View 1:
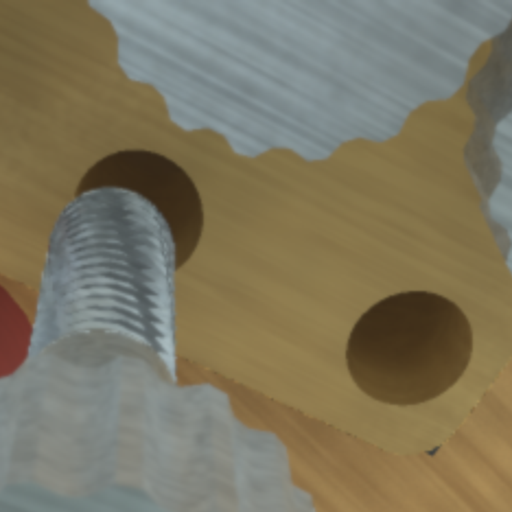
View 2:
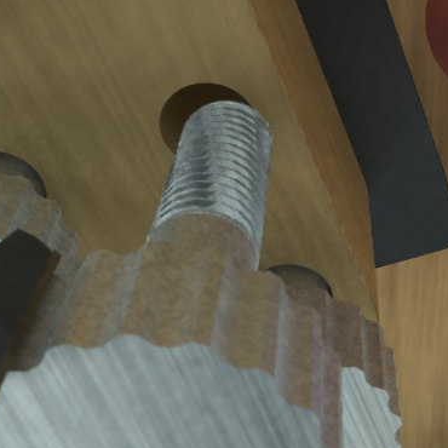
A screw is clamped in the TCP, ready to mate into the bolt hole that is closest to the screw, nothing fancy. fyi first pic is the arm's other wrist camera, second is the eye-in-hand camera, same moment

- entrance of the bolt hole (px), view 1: (137, 218)
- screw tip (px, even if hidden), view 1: (111, 245)
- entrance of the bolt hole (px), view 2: (208, 126)
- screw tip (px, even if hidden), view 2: (227, 140)
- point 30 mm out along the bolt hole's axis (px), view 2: (193, 203)
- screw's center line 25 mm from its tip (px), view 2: (215, 197)
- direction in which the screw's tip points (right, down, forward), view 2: [0.02, -0.41, 0.91]
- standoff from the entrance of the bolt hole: 5 mm
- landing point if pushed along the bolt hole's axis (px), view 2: (229, 129)
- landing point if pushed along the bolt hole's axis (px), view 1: (114, 234)
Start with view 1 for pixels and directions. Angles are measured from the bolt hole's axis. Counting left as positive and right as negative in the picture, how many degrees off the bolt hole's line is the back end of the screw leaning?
-5°
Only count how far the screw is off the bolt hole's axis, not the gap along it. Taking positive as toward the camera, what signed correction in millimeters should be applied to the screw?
+4 mm
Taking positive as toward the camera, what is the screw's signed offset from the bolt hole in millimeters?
-4 mm
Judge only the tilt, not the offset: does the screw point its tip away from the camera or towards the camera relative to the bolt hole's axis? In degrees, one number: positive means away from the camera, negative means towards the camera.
-1
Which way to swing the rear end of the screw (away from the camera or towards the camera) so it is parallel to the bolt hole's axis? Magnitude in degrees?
1° towards
